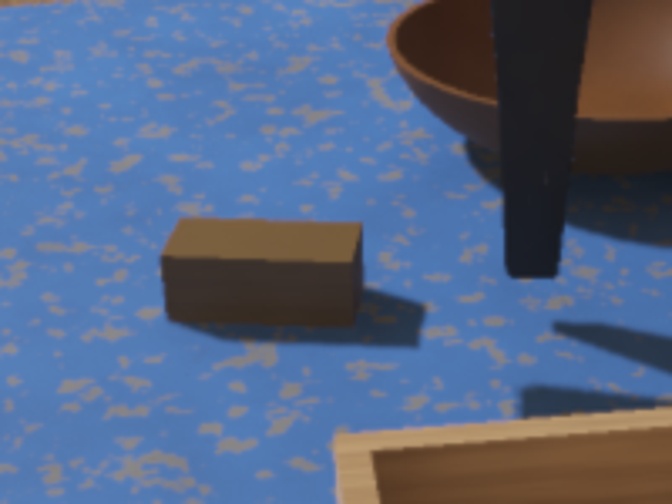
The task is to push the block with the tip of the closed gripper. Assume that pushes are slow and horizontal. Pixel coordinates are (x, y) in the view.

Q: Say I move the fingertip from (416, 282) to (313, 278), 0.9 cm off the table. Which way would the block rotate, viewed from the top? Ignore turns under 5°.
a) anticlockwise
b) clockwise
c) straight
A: c
